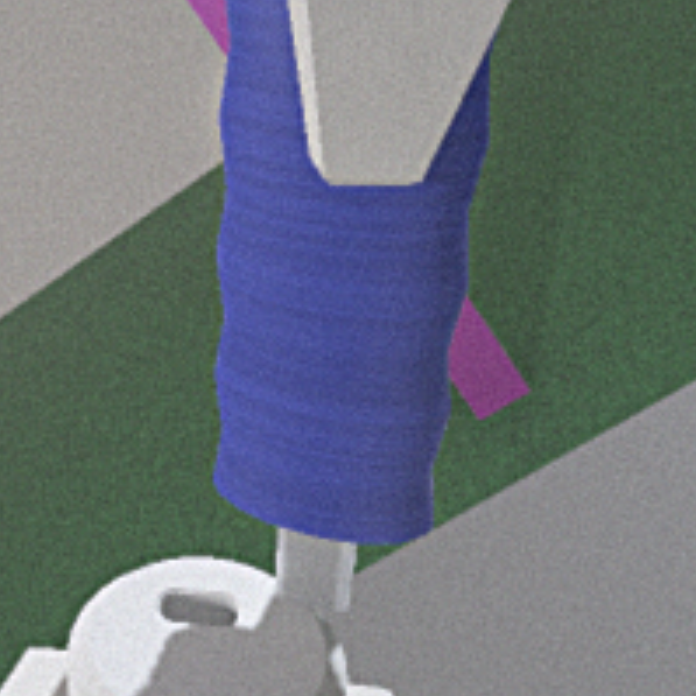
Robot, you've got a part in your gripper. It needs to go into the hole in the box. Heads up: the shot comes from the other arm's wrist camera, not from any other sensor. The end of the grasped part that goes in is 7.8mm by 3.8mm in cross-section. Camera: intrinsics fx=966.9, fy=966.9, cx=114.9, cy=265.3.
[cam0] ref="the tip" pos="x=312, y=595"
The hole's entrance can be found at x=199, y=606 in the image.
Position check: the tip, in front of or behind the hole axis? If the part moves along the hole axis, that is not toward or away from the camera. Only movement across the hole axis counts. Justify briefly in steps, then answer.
Tip at x=312, y=595, hole at x=199, y=606
Gap along the axis ≈ 0.6 mm
Pushed straight in, it lands at x=312, y=599
Its miss has a component of 23.6 px away from the viewer
Scale that way ≈ 6.7 px/mm
Offset = 23.6 / 6.7 = 3.5 mm
Answer: behind
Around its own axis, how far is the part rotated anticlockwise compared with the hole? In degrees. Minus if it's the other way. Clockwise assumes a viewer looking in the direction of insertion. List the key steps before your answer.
Across its tip, its midline runs from x=276, y=585 to x=349, y=605
Matched to the hole, that would run from x=275, y=593 to x=350, y=597
So it's rolled about 17° clockwise
Answer: -17
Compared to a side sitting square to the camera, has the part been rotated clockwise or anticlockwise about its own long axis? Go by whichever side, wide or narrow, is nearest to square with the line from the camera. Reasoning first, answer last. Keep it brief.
Across its tip, its midline runs from x=276, y=585 to x=349, y=605
Square to the camera, that would run from x=275, y=589 to x=350, y=600
So it's rolled about 10° clockwise
Answer: clockwise
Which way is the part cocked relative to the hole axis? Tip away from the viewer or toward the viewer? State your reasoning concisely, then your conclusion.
Tip at x=312, y=595
30 mm back along its center line: x=331, y=352
If it were straight, that would be at x=341, y=344
The difference has a component of 8.9 px toward the viewer
At about 5.03 px/mm, that's 8.9 / 5.03 = 1.8 mm
Its rear end leans asin(1.8 / 30) = 3° that way, so its tip points away from the viewer
Answer: away
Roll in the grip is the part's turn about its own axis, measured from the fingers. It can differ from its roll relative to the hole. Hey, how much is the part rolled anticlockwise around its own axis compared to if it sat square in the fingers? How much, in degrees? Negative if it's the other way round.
-23
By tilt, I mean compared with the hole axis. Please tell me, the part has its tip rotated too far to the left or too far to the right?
Too far to the right.
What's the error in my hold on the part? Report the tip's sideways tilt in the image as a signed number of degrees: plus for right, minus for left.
2°
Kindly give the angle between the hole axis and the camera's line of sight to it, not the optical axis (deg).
47
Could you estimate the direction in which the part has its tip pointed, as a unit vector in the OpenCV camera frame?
[0.03, 0.89, 0.45]
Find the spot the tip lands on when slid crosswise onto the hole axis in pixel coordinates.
x=199, y=602
